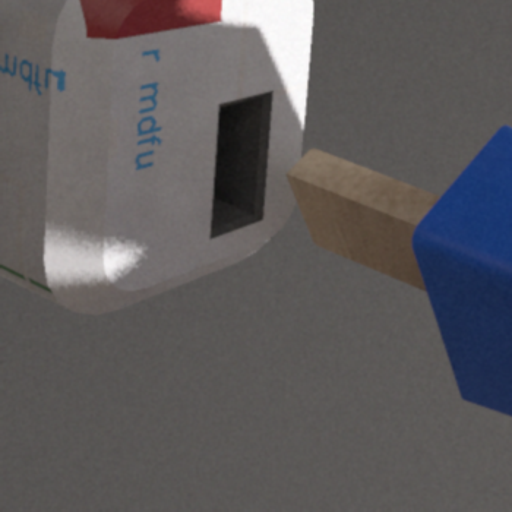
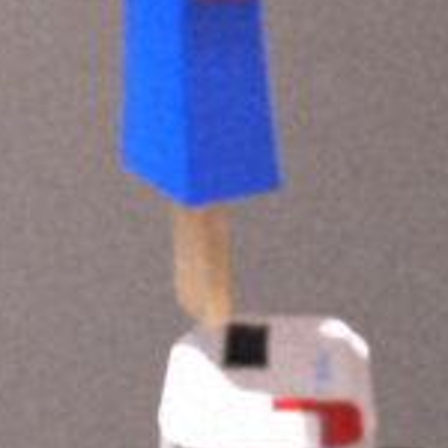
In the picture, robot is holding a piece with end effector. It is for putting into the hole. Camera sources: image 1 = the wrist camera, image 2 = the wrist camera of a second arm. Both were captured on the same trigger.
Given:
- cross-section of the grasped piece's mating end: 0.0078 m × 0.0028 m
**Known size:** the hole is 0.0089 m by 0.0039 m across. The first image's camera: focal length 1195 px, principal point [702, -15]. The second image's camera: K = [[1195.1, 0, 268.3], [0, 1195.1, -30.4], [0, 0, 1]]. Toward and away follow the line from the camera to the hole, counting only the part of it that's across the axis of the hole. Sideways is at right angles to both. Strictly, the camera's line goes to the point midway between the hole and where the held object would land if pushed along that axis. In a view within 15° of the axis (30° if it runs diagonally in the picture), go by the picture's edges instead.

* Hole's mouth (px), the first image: [241, 164]
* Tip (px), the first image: [311, 196]
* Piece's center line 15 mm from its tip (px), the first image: [479, 263]
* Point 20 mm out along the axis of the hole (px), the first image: [469, 251]
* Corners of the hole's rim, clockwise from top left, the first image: [223, 109], [267, 98], [258, 215], [215, 231]
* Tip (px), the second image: [202, 312]
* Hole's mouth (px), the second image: [246, 344]
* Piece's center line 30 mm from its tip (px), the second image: [191, 41]
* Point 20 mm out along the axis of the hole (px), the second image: [246, 164]
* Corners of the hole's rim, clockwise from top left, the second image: [230, 325], [265, 325], [263, 366], [226, 365]
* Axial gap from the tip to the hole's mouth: 2.1 mm
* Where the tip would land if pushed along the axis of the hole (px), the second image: [202, 330]
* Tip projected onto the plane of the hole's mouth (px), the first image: [291, 188]

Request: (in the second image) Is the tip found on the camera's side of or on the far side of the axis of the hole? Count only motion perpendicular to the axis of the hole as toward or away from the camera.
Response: Far side

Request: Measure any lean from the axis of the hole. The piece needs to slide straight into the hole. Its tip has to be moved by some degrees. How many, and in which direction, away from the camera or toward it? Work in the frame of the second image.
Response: 2 degrees, away from the camera.

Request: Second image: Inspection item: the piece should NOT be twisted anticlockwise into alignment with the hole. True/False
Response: True

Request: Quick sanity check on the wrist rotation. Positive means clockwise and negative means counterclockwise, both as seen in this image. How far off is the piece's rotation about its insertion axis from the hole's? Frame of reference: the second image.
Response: -30°

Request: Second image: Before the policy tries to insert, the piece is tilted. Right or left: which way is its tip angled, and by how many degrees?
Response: Right, 2 degrees

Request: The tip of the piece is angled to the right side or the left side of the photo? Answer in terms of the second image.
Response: It is angled to the right side.
